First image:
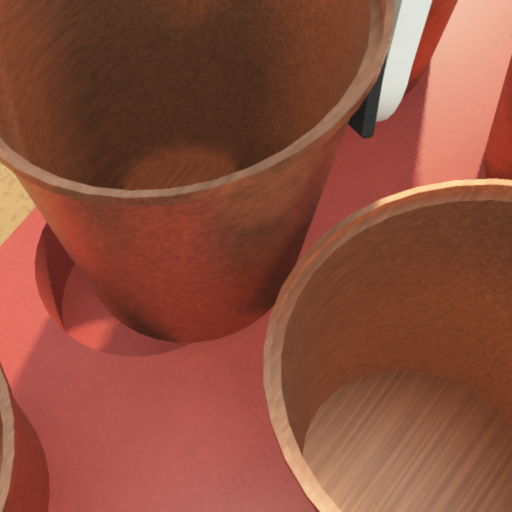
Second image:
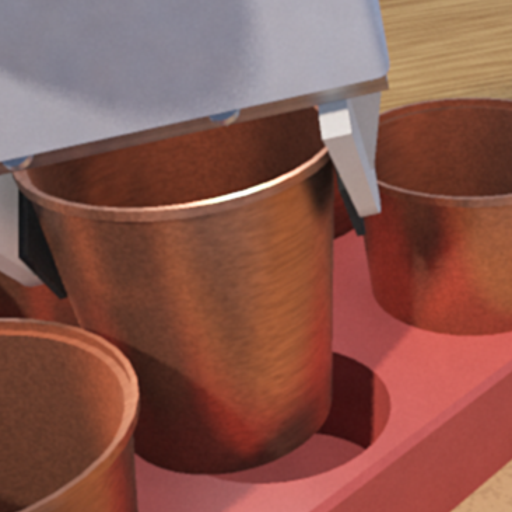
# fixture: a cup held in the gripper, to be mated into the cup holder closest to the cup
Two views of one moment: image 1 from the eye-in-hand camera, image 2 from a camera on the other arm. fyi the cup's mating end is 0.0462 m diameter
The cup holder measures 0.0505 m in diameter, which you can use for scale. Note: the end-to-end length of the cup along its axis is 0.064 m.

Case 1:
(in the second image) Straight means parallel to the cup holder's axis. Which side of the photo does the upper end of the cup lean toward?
The left.
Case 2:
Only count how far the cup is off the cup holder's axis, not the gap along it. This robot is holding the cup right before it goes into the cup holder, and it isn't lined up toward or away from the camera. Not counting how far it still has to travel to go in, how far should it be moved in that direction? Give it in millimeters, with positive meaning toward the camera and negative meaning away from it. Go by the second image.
+2.5 mm
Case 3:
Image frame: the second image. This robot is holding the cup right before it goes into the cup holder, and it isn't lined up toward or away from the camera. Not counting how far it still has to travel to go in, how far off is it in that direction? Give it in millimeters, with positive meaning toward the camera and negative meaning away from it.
-2.5 mm
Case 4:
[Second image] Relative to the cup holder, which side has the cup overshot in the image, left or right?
Left
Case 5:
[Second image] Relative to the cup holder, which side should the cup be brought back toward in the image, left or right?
Right
